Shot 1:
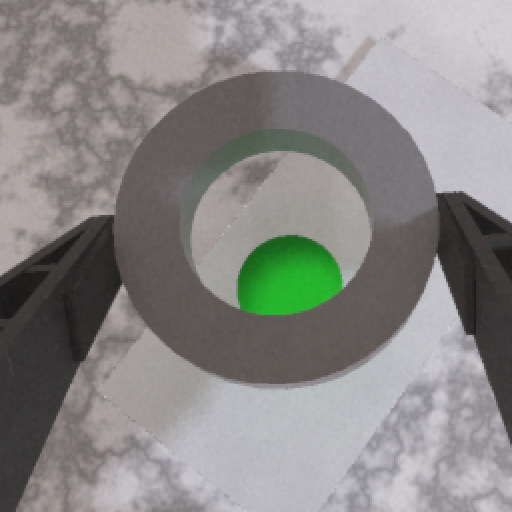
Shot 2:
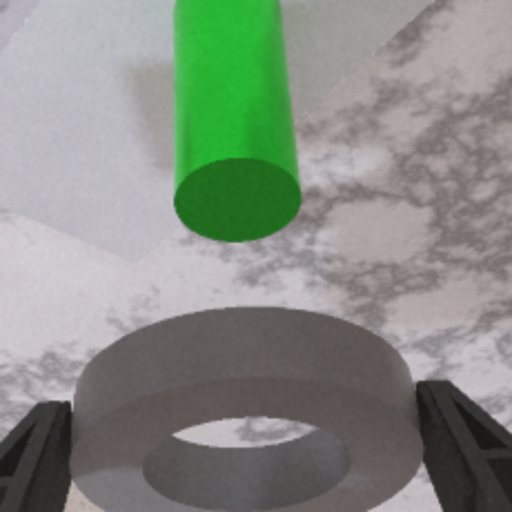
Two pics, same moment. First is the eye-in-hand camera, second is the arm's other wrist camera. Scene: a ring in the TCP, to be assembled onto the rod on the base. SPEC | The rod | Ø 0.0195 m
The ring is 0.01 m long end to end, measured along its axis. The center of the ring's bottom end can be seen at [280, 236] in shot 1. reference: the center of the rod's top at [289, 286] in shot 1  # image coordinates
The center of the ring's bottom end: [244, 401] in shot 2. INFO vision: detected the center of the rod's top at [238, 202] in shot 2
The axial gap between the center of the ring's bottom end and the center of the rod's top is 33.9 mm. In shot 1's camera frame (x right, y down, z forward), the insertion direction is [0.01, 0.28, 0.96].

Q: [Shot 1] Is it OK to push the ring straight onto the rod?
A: Yes. It's lined up and straight, so guide it straight on.
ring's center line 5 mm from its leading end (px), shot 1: [278, 227]
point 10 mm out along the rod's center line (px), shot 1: [286, 276]
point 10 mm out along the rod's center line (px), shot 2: [240, 253]
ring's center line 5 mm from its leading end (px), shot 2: [245, 435]
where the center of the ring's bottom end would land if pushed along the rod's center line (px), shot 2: [233, 208]
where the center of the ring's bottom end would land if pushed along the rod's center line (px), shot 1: [293, 279]
